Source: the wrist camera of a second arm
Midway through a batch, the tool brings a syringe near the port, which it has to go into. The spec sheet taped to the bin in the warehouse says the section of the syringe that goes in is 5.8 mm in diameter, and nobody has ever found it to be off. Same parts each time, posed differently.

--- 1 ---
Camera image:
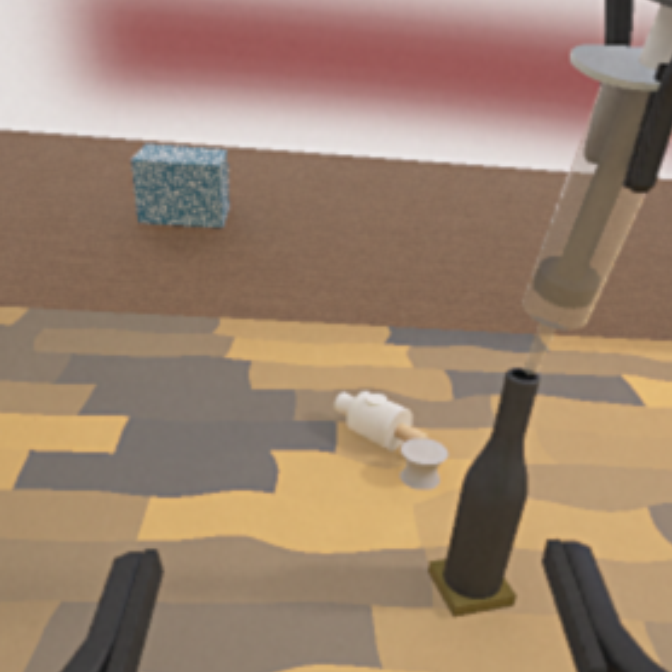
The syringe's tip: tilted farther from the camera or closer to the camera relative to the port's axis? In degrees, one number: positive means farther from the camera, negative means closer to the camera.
11
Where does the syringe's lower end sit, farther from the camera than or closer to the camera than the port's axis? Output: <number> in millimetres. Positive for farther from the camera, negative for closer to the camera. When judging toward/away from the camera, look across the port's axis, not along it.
3
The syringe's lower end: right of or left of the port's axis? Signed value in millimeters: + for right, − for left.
2
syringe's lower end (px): (529, 370)

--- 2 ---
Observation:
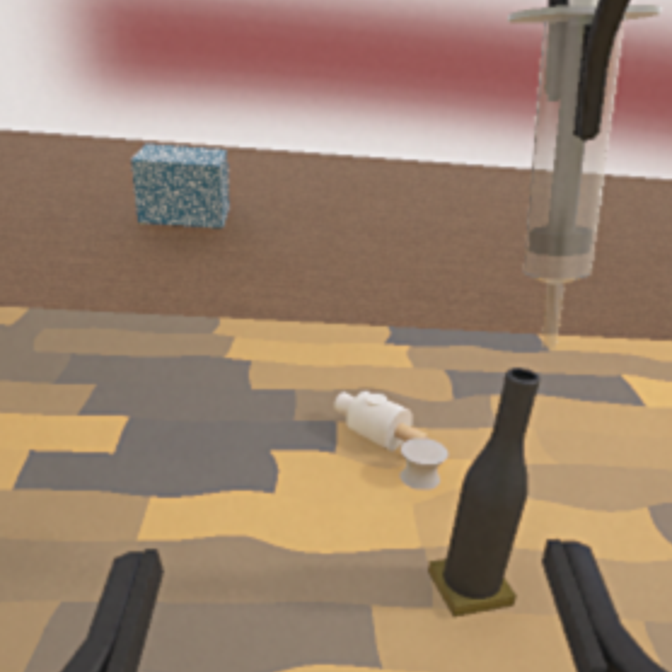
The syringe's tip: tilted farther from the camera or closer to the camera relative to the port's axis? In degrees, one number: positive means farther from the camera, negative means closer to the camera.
-5
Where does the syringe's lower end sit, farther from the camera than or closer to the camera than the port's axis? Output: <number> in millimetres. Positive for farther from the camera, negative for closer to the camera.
8
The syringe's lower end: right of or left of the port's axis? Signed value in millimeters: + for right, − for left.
6
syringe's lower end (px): (548, 347)

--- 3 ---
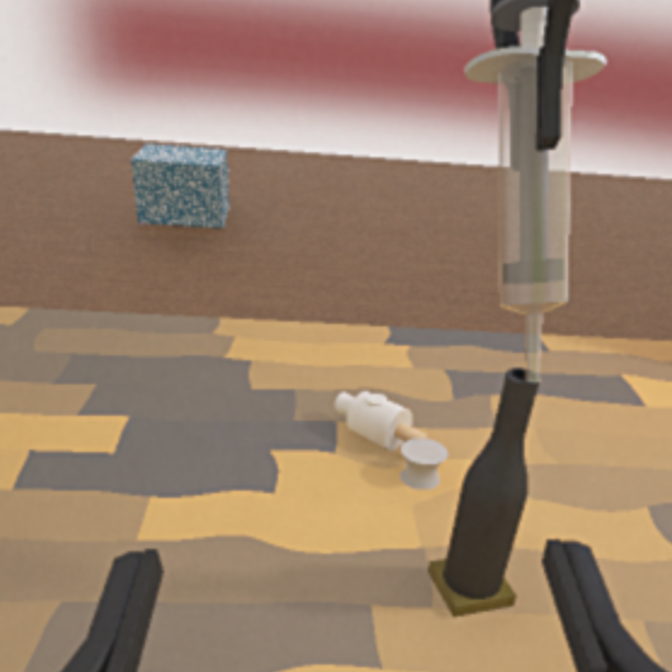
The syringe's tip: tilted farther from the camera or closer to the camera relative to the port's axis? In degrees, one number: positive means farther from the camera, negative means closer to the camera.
-20
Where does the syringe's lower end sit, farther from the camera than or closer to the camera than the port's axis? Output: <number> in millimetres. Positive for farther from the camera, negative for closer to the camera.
-6
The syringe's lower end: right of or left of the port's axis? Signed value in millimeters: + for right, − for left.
4
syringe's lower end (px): (532, 381)
